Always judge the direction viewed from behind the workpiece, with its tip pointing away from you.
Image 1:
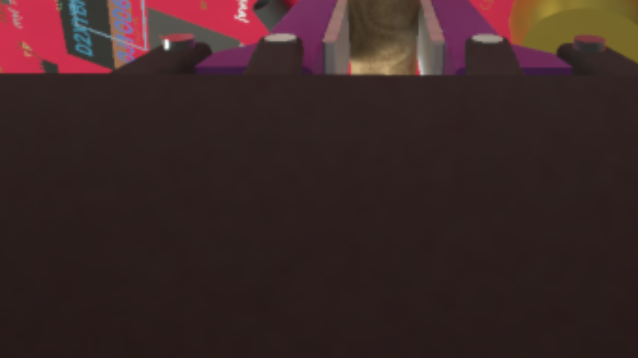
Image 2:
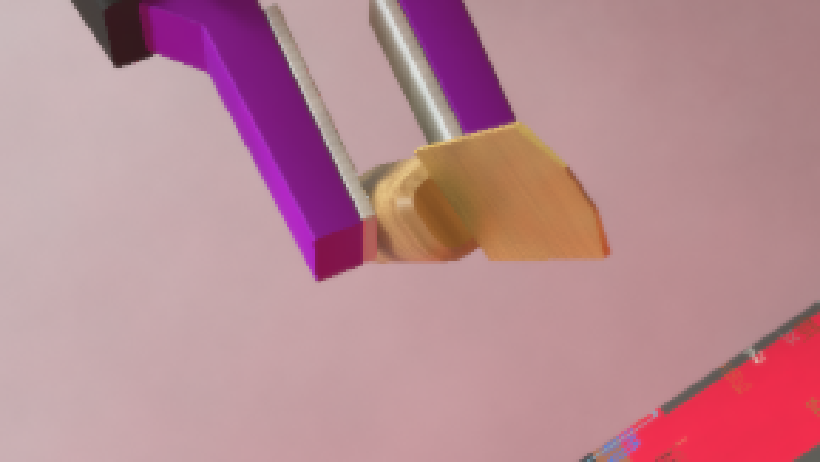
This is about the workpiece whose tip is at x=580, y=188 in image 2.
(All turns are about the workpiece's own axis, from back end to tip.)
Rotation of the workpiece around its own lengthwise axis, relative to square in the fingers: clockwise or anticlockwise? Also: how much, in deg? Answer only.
15 degrees clockwise
